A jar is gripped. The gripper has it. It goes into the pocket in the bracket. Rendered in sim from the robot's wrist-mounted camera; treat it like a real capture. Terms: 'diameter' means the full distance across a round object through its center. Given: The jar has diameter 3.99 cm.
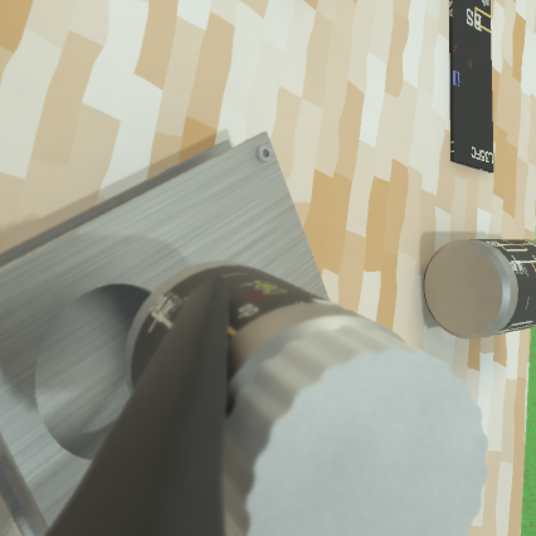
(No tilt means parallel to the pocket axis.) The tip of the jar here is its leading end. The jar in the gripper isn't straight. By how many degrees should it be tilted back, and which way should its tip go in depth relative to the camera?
17°, tip toward the camera

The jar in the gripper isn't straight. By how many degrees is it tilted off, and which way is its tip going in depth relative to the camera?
17°, tip away from the camera

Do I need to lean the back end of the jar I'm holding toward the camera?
No.

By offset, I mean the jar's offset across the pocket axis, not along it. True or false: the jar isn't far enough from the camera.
False

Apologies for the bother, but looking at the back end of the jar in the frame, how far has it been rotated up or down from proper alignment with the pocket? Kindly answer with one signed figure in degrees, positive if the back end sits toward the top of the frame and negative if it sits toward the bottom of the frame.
-14°

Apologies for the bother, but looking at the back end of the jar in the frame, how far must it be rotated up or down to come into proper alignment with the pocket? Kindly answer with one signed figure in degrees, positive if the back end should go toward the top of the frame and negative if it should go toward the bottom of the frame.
+14°

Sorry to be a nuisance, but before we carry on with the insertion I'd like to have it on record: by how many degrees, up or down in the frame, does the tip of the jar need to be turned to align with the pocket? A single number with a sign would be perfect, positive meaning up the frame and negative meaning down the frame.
-14°

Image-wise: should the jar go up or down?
Down

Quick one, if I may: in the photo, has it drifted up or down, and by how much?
Up, 8 mm

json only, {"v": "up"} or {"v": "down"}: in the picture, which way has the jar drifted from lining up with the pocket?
{"v": "up"}
